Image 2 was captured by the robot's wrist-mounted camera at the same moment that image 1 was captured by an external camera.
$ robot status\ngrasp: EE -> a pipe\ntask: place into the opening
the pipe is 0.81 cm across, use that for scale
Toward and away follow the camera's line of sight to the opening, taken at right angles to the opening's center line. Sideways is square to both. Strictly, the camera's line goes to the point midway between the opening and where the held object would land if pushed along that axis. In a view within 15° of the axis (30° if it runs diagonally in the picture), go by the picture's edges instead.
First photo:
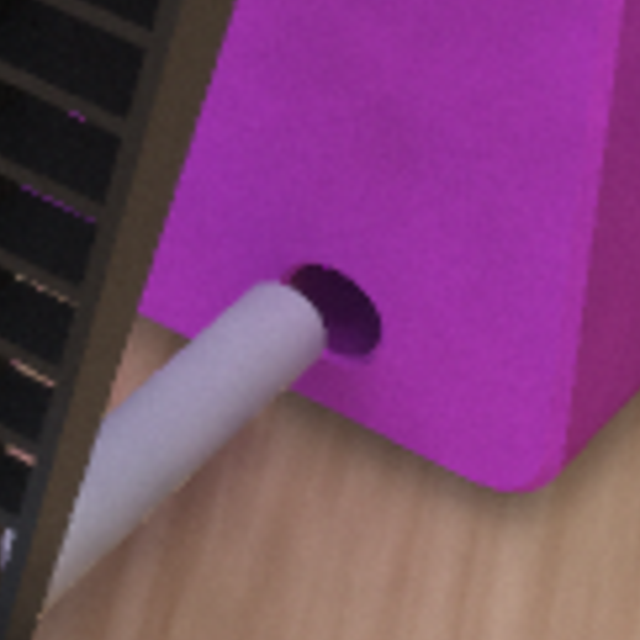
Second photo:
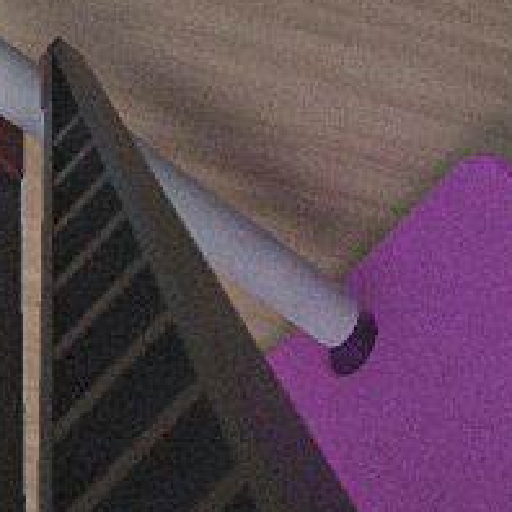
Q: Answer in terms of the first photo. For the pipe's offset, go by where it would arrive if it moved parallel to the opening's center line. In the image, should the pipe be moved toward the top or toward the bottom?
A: Bottom

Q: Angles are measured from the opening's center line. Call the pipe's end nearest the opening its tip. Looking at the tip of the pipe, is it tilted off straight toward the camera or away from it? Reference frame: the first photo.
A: Away

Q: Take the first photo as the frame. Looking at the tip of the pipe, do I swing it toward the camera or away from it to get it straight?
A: Toward

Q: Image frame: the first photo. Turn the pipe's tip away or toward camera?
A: toward
